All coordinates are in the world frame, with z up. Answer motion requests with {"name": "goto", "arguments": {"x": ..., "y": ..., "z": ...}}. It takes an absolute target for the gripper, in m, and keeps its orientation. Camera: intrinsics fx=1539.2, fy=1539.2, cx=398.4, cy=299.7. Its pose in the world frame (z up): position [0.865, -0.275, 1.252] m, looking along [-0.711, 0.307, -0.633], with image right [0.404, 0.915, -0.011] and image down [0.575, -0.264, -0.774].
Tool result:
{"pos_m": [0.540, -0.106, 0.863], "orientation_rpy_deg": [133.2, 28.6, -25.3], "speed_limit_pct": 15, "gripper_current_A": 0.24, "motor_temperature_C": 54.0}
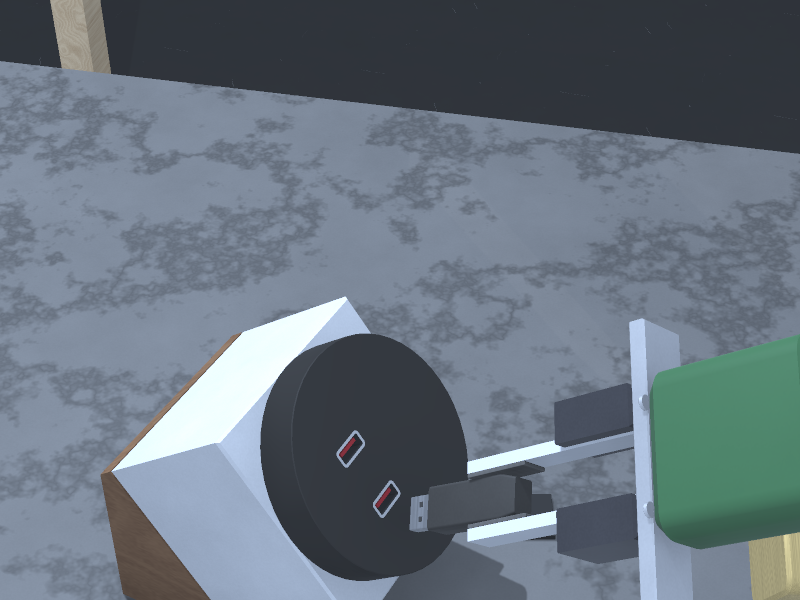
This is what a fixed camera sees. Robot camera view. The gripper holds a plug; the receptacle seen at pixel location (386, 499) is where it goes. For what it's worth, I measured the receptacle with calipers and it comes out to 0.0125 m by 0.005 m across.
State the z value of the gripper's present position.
0.863 m
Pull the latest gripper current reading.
0.24 A
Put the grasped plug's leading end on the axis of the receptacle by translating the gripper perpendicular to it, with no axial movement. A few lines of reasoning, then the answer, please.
Now at [0.540, -0.106, 0.863]
Move by [-0.004, -0.004, 0.007]
x: 0.540 - 0.004 = 0.536
y: -0.106 - 0.004 = -0.110
z: 0.863 + 0.007 = 0.870
So: {"name": "goto", "arguments": {"x": 0.536, "y": -0.110, "z": 0.870}}
